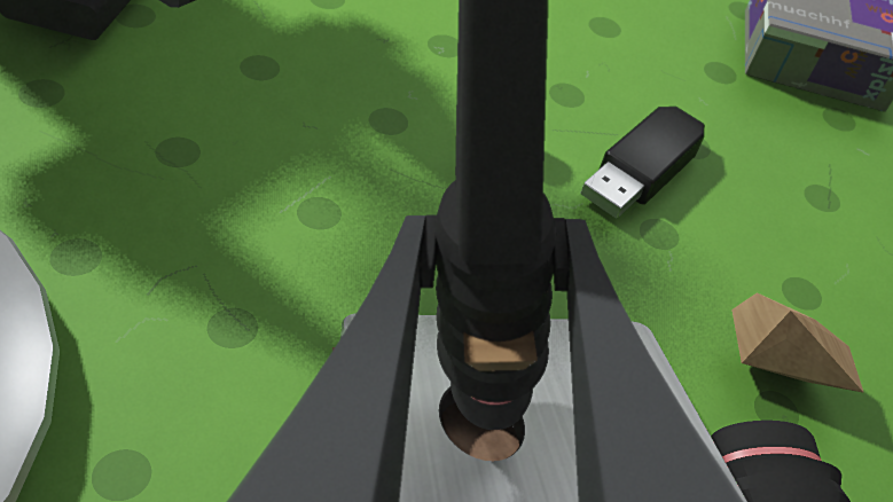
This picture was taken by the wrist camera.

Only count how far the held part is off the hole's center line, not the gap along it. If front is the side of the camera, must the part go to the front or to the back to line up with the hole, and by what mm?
To the back, 2.6 mm.

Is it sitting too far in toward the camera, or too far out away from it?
Too far in toward the camera

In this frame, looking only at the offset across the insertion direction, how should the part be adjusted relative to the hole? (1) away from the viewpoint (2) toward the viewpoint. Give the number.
1

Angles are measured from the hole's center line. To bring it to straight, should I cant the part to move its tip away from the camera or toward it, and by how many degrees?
Tip toward the camera, 8°

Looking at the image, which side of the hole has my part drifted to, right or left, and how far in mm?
Right, 0.9 mm

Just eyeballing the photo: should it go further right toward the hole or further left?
It should go further left.

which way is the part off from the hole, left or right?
right

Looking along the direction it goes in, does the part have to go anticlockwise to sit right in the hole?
Yes

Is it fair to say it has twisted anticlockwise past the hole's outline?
No

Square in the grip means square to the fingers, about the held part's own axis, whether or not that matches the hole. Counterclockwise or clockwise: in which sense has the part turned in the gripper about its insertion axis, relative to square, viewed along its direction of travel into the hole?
Counterclockwise

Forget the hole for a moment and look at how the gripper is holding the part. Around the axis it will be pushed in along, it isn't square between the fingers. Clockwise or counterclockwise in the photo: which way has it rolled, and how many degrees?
counterclockwise, 4 degrees

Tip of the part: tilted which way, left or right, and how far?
6° to the right

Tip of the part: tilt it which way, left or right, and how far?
6° to the left

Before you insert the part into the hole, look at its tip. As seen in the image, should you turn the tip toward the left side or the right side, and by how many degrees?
The left side, 6 degrees
